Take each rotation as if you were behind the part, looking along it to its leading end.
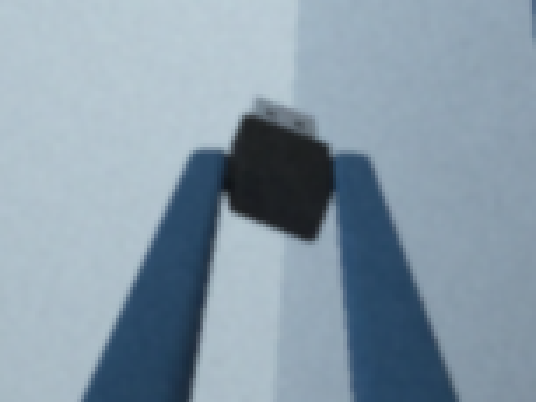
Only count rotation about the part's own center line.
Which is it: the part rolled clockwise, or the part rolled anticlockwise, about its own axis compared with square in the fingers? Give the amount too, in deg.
19° clockwise

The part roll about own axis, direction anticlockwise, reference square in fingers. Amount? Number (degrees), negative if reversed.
-19
